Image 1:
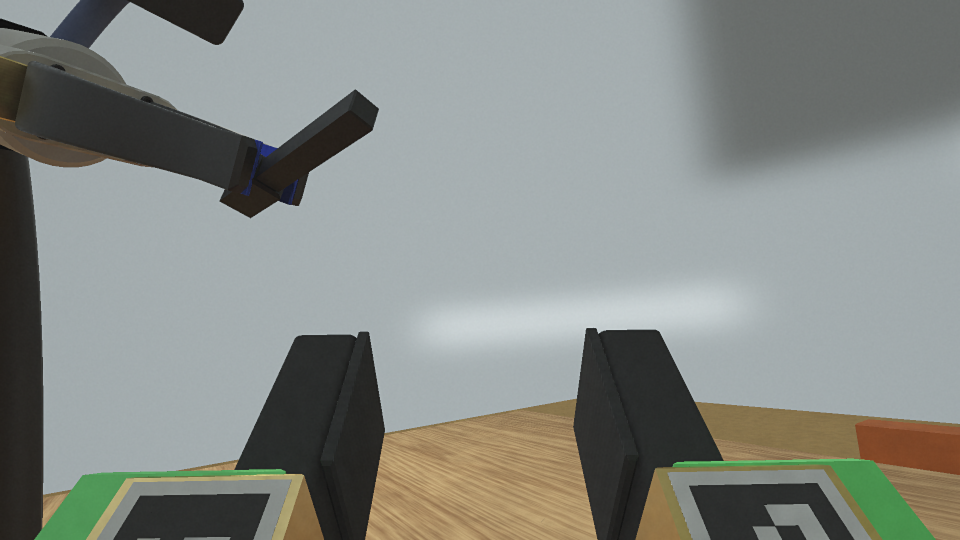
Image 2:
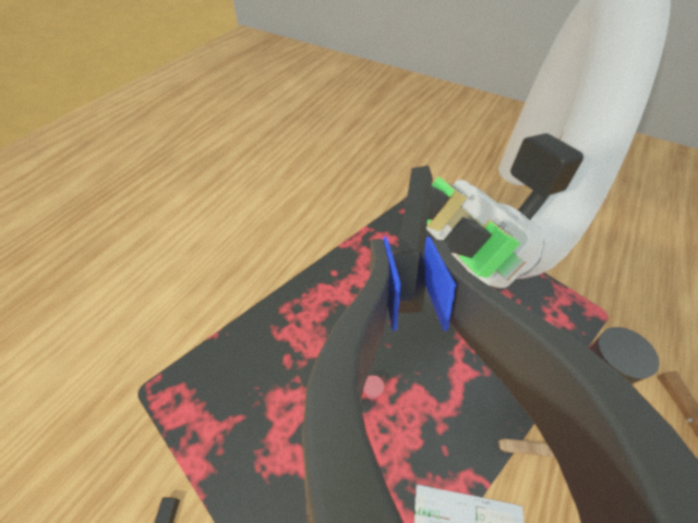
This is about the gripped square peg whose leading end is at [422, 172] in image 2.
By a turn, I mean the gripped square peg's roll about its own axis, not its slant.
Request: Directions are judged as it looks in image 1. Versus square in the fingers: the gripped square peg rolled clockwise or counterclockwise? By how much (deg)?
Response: clockwise, 26°

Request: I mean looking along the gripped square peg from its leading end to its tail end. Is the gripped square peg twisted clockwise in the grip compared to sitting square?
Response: yes
